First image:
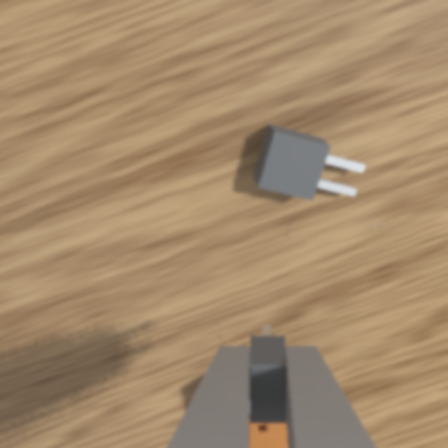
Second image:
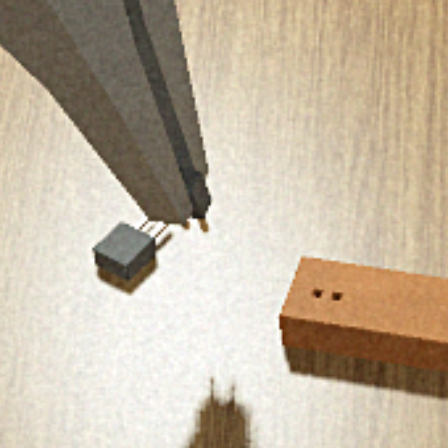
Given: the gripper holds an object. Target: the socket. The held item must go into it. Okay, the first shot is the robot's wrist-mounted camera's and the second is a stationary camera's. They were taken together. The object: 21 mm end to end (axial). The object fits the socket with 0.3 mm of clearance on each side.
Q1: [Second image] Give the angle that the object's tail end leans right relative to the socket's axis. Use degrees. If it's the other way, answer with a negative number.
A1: -8.7
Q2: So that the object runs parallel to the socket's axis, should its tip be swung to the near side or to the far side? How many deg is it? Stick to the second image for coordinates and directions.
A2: 7.0° to the near side
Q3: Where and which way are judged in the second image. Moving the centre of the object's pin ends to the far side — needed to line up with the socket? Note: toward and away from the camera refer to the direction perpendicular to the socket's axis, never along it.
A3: No
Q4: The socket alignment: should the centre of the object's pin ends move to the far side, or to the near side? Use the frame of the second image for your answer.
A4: Near side
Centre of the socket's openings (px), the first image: (262, 420)
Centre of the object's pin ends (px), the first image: (266, 340)
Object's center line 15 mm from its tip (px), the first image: (267, 377)
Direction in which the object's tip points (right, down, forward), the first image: [0.00, -0.49, 0.87]
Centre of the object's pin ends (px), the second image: (196, 229)
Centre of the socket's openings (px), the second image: (327, 294)
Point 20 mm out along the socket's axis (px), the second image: (322, 238)
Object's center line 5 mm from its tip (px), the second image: (191, 217)
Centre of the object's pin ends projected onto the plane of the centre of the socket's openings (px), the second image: (203, 276)
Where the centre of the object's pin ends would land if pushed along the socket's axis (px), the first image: (251, 301)
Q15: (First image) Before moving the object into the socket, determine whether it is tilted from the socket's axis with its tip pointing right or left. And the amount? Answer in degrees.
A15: 8.3° right
